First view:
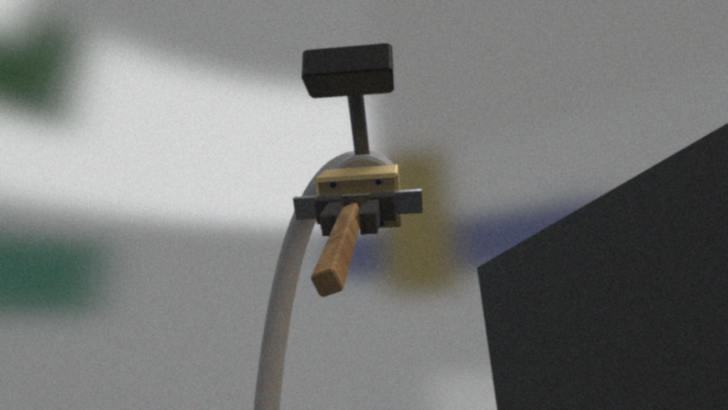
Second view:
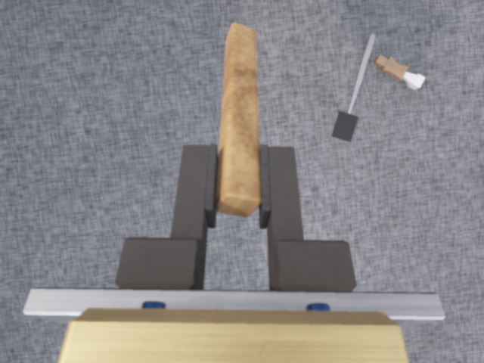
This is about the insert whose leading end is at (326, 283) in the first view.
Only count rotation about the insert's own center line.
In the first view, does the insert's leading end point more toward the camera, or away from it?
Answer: Toward

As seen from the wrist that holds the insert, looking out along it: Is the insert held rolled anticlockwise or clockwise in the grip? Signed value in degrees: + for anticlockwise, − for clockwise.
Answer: -19

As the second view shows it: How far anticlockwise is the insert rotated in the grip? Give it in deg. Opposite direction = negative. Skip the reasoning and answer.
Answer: -19

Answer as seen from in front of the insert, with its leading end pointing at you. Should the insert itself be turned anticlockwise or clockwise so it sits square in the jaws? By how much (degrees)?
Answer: 19 degrees clockwise
